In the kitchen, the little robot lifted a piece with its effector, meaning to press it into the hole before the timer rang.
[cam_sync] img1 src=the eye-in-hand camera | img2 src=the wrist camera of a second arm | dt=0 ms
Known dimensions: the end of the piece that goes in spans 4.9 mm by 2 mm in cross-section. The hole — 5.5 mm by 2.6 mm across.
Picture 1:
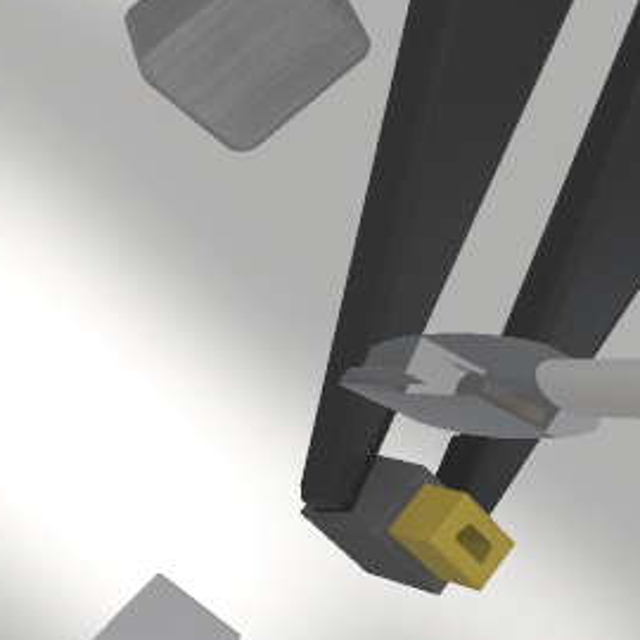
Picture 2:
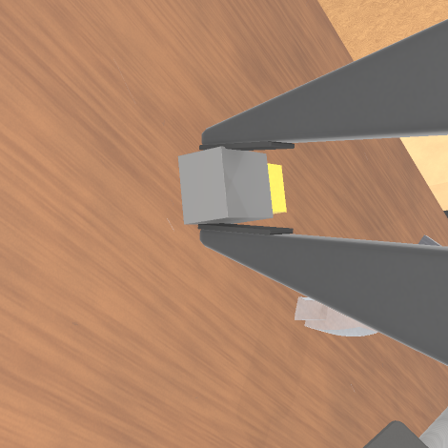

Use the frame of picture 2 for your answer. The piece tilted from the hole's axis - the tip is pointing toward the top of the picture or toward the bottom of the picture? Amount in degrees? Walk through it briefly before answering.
Tip at (300, 309)
10 mm back along its center line: (322, 309)
If it were straight, that would be at (321, 304)
The difference has a component of 5.8 px toward the bottom of the picture
At about 4.58 px/mm, that's 5.8 / 4.58 = 1.3 mm
Its back end leans asin(1.3 / 10) = 7° that way, so its tip points toward the top of the picture
Answer: up, 7°

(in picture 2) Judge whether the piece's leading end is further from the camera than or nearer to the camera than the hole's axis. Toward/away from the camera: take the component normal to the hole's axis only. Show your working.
Picture 2: tip at (300, 309), hole at (270, 191)
Picture 1: tip at (360, 384), hole at (475, 543)
Let g be the gap along the axis, d the offset away from picture 2's camera, and s the offset downward in picture 2
s ≈ 25.4 mm
In picture 2 it looks 7.9 mm out along the axis: 0.52 g - 0.84 d + 0.15 s = 7.9
In picture 1 it looks -12.9 mm across the axis (down is positive): 0.93 d - 0.36 s = -12.9
Solving: g = 1.3 mm, d = -4.0 mm
Answer: nearer

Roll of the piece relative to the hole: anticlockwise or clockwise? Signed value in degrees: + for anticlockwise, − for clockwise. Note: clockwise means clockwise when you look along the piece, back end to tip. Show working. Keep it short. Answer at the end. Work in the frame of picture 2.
Across its tip, its midline runs from (297, 320) to (302, 298)
Matched to the hole, that would run from (300, 321) to (299, 297)
So it's rolled about 16° anticlockwise
Answer: 16
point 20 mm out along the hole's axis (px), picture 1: (585, 573)
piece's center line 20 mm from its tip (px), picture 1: (458, 386)
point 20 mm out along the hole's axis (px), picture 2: (313, 194)
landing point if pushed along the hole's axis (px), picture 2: (296, 310)
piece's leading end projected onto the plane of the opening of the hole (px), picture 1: (352, 383)
